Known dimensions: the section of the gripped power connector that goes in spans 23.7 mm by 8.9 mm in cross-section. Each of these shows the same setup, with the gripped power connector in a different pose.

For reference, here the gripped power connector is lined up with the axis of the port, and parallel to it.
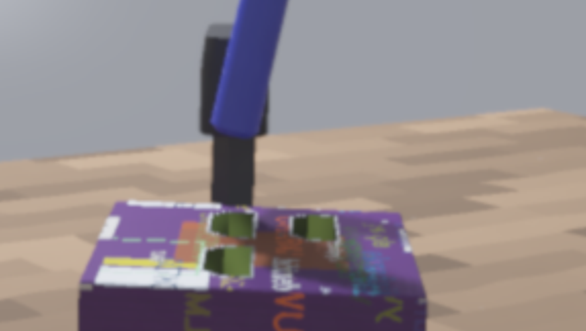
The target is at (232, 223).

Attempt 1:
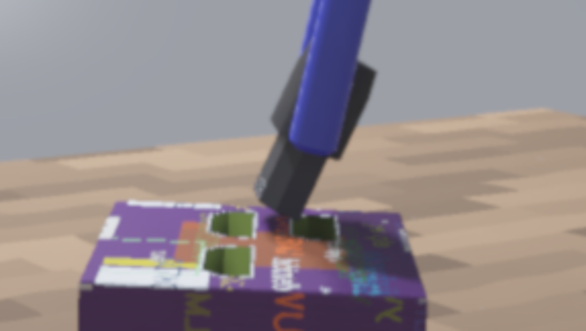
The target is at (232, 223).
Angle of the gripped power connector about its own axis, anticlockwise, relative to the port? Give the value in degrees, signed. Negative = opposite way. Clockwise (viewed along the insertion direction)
5
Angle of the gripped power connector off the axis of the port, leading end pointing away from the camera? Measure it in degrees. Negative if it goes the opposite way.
-4
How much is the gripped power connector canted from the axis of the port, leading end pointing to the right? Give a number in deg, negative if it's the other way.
-23
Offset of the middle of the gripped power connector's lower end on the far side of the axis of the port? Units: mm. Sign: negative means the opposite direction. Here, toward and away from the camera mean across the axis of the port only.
2.5
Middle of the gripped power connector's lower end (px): (273, 203)
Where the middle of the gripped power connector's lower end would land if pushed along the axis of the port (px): (273, 222)
